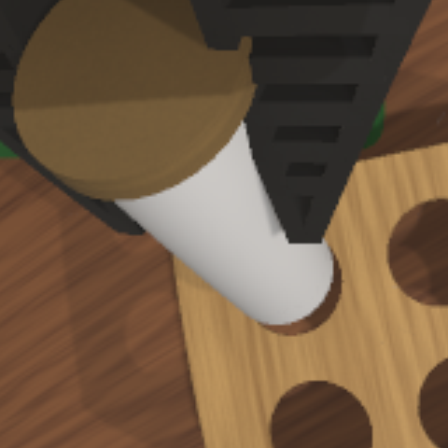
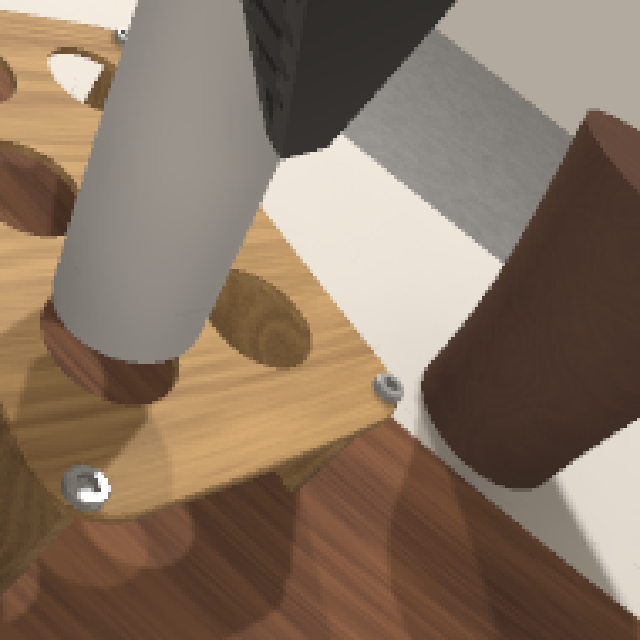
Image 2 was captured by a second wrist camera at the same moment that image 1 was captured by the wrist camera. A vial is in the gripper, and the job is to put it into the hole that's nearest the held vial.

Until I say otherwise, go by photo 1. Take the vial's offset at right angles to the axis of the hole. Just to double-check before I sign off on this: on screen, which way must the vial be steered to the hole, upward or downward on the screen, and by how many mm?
Downward, 1.6 mm
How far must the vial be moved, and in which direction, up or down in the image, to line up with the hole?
1.6 mm down
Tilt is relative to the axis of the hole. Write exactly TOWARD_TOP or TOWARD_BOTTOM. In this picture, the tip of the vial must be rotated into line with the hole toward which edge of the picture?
TOWARD_TOP
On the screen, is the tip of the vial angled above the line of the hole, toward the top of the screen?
No
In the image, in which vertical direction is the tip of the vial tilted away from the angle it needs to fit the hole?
Down
